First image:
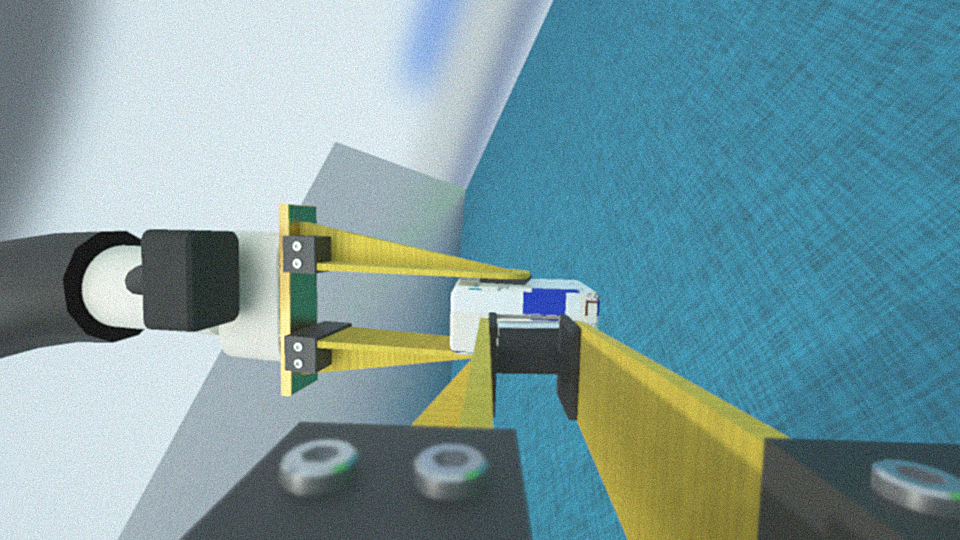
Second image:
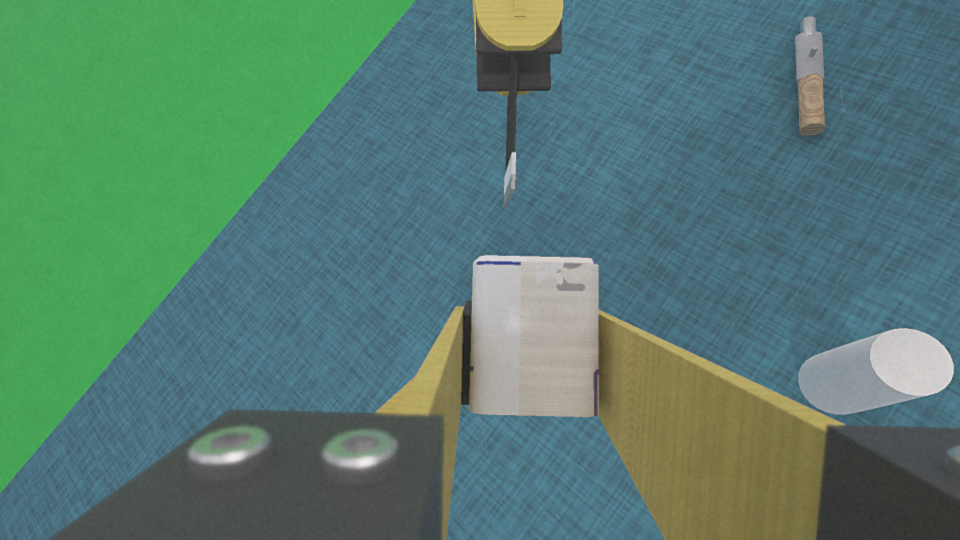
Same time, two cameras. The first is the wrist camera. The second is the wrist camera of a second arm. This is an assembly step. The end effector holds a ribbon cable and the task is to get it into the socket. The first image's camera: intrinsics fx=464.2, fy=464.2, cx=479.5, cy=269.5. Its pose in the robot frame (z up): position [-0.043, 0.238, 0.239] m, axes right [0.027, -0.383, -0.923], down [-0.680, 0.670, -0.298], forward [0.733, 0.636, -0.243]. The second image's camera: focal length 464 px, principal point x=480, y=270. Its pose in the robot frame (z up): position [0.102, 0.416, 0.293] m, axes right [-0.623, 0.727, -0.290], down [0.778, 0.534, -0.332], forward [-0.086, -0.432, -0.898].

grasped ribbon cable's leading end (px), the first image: x=533, y=322
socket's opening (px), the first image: x=527, y=317
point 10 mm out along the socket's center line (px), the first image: x=529, y=322
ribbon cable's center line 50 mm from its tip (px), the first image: x=545, y=365
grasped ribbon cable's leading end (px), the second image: x=508, y=199
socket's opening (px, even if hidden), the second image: x=515, y=270
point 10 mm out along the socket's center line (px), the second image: x=516, y=236
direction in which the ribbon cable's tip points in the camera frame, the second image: [-0.03, 1.00, -0.07]
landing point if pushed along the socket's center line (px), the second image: x=507, y=270
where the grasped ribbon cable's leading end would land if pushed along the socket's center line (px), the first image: x=528, y=311
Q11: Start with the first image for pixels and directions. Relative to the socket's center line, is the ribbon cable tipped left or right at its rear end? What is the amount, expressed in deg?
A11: left, 2 degrees
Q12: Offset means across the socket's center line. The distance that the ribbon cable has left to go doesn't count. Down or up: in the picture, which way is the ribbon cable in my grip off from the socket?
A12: up
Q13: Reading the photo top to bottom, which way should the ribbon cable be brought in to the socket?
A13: Toward the bottom
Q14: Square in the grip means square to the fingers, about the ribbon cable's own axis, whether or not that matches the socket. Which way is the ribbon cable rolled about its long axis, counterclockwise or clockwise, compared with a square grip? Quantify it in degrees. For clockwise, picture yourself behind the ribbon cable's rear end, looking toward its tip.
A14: counterclockwise, 2 degrees
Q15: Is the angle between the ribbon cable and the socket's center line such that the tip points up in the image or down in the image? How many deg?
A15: 0 degrees
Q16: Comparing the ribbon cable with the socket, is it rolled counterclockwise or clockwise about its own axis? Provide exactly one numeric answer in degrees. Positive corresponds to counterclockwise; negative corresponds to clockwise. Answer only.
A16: +2
